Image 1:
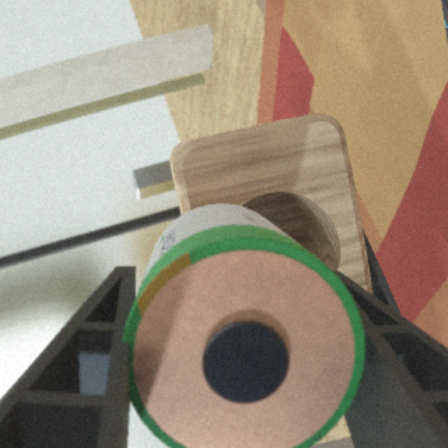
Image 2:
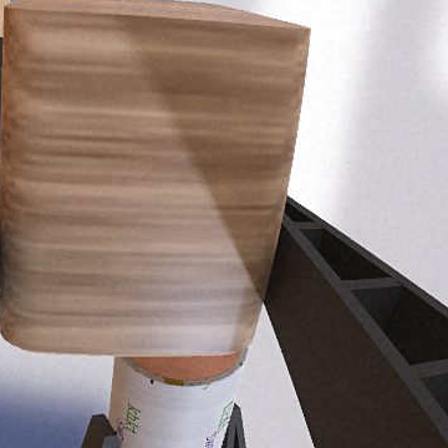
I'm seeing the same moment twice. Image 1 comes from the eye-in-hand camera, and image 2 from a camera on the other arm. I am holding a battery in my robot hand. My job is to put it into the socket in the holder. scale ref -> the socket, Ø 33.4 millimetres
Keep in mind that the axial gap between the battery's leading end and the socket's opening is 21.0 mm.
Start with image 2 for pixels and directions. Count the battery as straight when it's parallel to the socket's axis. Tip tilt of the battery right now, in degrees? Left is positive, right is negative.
+2°
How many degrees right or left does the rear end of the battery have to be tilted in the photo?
2° left.
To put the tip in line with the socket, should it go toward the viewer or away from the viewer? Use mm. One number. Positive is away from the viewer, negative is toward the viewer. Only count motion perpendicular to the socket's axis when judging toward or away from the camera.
-6.8
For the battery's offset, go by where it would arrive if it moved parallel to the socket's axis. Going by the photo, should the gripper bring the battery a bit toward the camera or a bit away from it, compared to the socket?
A bit toward the camera, 6.8 mm.
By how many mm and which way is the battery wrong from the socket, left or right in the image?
16.3 mm right
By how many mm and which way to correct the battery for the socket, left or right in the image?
16.3 mm left
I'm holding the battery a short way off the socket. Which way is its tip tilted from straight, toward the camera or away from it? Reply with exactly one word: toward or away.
toward
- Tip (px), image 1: (220, 275)
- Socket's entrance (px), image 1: (279, 255)
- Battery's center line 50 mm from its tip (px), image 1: (238, 337)
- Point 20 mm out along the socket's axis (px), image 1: (296, 270)
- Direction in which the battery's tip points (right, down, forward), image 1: [0.05, -0.08, 1.00]
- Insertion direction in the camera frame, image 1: [0.00, -0.10, 0.99]
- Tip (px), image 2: (182, 339)
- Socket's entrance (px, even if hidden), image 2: (122, 272)
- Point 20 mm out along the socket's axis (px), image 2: (113, 343)
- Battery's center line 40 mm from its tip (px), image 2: (163, 442)
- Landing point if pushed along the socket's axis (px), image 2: (196, 267)
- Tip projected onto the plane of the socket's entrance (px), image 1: (213, 258)
